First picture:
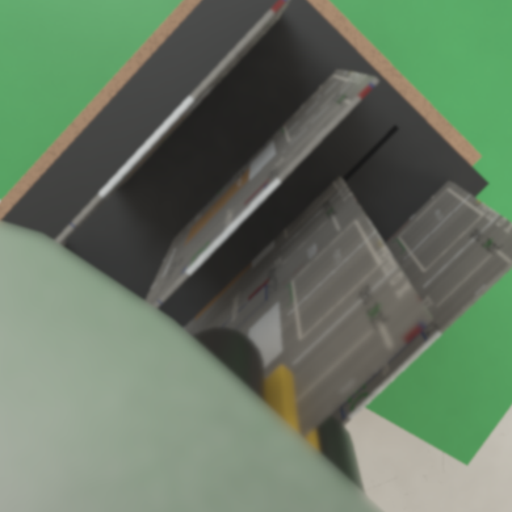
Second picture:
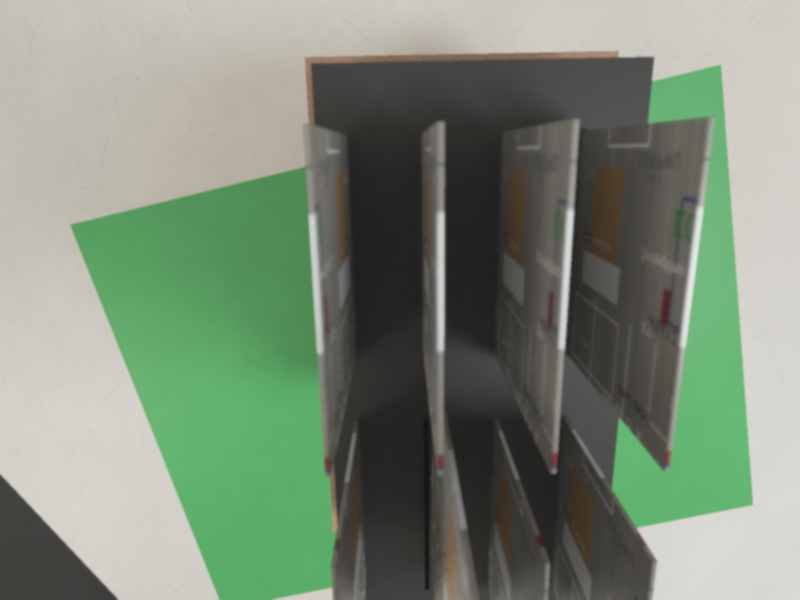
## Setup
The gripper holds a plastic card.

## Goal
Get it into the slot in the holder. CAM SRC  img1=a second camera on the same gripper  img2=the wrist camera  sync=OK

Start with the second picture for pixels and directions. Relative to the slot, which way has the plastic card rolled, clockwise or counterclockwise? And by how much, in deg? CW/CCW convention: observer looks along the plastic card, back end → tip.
1° clockwise
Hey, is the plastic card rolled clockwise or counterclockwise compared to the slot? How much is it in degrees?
1° clockwise
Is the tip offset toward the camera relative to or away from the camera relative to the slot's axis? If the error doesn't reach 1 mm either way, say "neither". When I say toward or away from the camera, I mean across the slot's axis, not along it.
Toward
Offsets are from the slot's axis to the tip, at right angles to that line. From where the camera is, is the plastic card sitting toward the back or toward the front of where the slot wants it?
front
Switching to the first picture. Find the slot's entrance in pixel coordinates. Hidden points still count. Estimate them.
(312, 211)
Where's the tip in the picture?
(256, 259)
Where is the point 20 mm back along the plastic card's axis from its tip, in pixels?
(255, 287)
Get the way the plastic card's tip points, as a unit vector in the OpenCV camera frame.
[-0.02, -0.20, 0.98]
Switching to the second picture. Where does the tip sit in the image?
(433, 458)
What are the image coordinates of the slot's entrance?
(426, 508)
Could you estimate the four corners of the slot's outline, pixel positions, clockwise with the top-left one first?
(423, 422), (428, 421), (429, 586), (424, 587)
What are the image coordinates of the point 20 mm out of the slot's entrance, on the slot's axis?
(430, 561)
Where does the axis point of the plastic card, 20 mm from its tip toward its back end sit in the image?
(439, 506)
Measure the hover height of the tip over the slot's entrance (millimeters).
2.0
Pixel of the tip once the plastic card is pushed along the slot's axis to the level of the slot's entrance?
(433, 454)
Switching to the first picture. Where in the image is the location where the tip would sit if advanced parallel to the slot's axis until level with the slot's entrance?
(256, 257)
